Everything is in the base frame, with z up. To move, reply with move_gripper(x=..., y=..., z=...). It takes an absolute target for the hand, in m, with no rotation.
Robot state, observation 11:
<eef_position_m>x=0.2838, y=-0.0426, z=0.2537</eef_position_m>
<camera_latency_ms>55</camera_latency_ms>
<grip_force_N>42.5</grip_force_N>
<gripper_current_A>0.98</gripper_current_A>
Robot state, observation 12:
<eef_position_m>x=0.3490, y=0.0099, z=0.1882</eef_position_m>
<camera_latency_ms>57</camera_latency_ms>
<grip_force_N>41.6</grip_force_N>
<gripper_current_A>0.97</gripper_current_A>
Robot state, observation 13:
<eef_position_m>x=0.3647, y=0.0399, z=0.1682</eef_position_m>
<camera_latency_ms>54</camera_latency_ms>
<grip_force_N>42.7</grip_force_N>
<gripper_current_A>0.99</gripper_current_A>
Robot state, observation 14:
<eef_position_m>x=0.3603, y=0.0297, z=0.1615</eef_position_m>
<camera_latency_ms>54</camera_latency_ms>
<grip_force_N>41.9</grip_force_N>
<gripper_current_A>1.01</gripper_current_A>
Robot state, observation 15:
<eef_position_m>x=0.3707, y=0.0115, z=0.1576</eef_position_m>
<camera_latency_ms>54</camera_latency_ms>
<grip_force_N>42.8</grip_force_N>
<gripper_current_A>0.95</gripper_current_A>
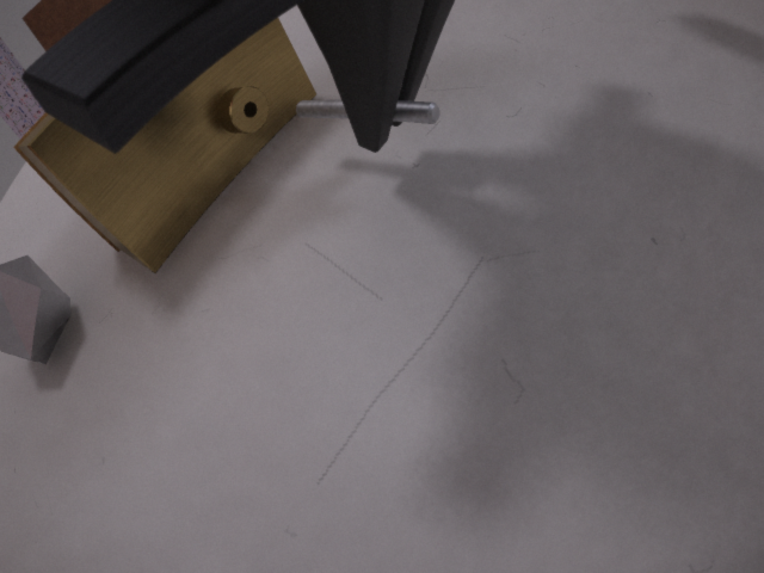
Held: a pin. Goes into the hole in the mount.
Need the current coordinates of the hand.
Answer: x=0.3707, y=0.0115, z=0.1576

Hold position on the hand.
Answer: move_gripper(x=0.3707, y=0.0115, z=0.1576)
